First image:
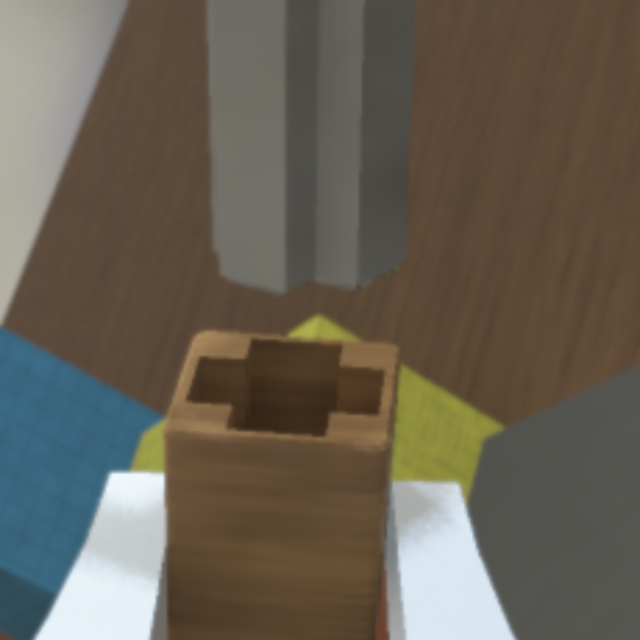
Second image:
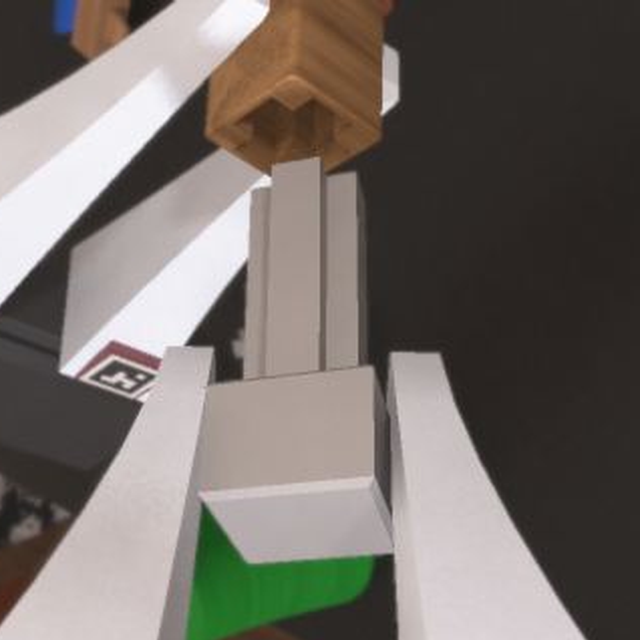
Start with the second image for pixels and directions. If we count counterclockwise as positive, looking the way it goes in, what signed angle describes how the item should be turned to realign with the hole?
31°
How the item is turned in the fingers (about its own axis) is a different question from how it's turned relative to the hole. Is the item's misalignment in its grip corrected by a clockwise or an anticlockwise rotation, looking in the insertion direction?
Clockwise
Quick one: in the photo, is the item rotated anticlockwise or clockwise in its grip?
It's rotated anticlockwise in its grip.
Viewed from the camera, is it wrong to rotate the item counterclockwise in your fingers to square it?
Yes
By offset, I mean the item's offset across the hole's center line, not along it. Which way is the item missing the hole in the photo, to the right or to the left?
It's missing it to the right.
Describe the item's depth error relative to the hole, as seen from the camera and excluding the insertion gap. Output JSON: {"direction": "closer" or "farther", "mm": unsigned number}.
{"direction": "closer", "mm": 1}
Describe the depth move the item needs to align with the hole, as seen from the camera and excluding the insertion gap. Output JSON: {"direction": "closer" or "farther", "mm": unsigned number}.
{"direction": "farther", "mm": 1}
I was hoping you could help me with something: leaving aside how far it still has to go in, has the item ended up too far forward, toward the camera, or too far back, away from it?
forward
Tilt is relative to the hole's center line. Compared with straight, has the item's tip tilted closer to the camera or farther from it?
Farther from the camera.
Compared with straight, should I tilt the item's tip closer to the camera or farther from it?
Closer to the camera.
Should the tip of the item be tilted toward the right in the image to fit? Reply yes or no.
yes
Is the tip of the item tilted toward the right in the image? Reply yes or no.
no
